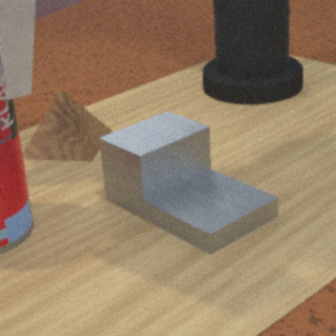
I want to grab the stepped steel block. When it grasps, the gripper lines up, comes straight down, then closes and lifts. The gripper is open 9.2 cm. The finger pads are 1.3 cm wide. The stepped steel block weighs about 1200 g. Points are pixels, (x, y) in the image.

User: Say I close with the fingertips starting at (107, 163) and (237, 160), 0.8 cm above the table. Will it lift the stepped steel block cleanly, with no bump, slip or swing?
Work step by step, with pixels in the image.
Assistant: Way in: clear.
The fingers overlap it by 3.7 cm from their tips.
They meet a corner or a slope.
That's too steep for friction to hold.
Answer: No.
